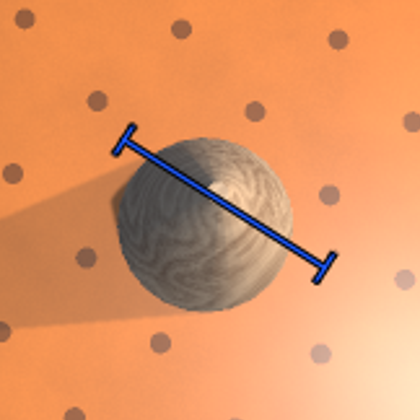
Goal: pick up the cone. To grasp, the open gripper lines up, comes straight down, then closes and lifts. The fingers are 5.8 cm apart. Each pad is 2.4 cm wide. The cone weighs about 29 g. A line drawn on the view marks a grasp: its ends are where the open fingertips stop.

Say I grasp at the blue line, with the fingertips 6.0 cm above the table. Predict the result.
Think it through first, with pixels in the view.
Open fingertips: [124, 139] and [324, 267]
Way in: clear.
The fingers overlap it by 0.4 cm from their tips.
Width at the pads: 0.8 cm
Once gripped, the pads press on it about 20° from head-on.
Weight: about 29 g
Center of mass: [208, 216], 0.0 cm horizontally from the middle of where it's gripped
The pads can hold that.
Answer: It's held firmly, and lifts cleanly.
